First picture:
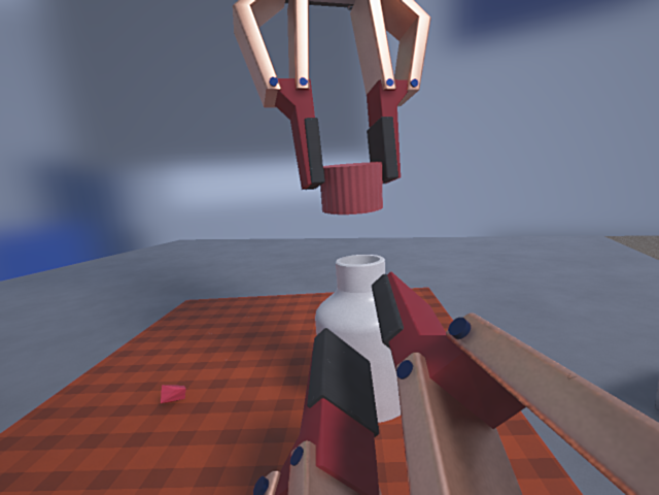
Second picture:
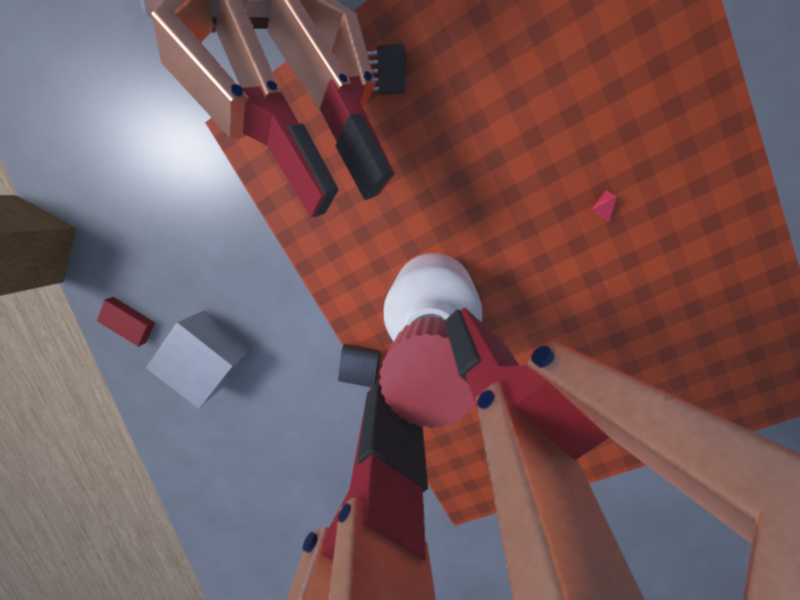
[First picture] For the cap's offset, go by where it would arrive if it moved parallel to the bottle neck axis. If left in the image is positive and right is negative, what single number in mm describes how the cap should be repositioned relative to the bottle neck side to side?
-3 mm

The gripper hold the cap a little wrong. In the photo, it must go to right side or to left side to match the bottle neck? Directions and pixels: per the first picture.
Right side

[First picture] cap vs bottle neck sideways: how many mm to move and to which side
3 mm, right

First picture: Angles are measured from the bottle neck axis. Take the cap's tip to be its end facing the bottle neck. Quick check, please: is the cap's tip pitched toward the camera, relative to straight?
No

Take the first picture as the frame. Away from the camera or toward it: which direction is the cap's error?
Toward the camera.

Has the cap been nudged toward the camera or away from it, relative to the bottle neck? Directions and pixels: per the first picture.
Toward it

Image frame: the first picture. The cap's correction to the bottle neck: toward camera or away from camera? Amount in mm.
Away from camera, 2 mm.
